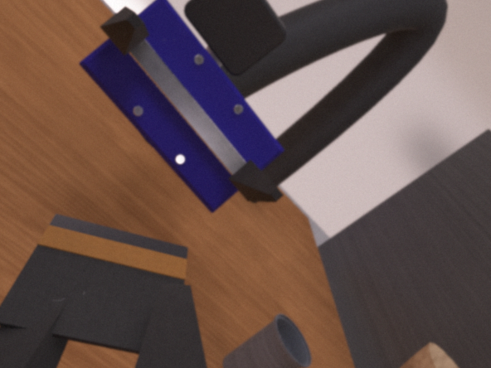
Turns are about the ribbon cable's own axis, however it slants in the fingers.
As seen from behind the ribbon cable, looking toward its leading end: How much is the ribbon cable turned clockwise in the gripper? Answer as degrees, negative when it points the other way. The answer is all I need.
19
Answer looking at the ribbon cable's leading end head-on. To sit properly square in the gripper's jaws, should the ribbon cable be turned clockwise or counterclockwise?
Clockwise
